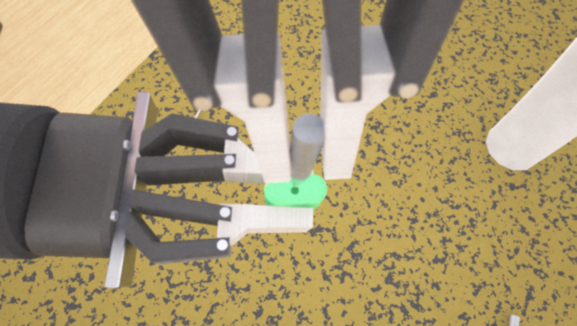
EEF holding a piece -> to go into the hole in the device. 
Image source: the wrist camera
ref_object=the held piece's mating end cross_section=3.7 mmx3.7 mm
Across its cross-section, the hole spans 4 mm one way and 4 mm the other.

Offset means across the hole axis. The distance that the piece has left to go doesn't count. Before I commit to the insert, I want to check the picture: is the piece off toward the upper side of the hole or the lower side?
It's off toward the upper side in the picture.

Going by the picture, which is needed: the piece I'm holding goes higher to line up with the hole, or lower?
lower

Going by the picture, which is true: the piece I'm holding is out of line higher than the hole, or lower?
higher

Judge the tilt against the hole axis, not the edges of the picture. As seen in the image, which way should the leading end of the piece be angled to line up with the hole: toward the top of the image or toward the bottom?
top

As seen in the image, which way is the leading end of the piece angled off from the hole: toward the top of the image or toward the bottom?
bottom
